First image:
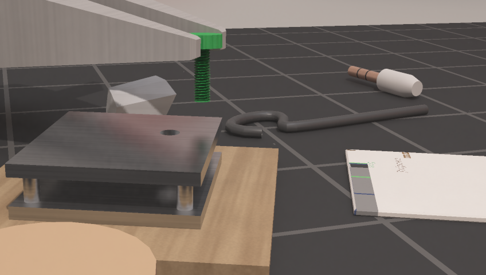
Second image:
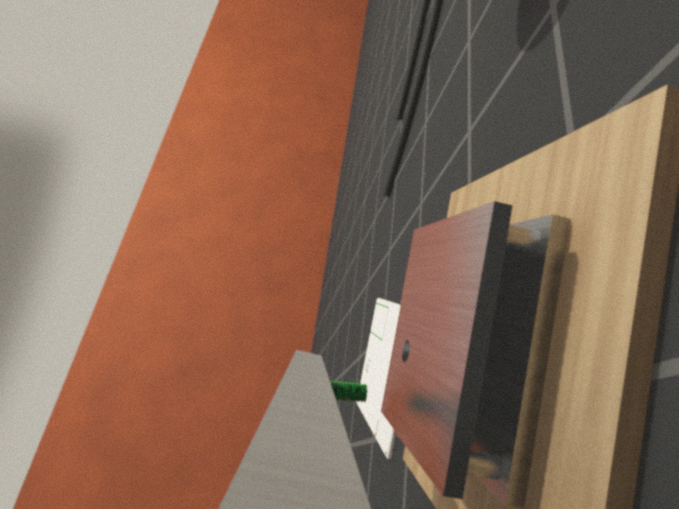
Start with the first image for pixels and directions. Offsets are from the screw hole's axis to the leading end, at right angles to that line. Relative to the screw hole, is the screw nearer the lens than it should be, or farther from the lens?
Farther
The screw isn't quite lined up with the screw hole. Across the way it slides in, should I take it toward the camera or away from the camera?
toward
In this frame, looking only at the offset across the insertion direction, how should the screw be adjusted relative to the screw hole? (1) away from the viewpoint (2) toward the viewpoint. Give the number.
2
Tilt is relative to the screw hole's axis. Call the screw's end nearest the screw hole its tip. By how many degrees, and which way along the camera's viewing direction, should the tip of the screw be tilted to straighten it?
5° away from the camera
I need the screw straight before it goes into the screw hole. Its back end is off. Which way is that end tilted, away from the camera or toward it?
Away from the camera.
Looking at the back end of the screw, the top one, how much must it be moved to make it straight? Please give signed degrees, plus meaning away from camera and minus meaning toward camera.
-5°
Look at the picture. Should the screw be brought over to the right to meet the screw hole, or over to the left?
left
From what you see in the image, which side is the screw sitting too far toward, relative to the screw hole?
The right
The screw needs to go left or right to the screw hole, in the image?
Left
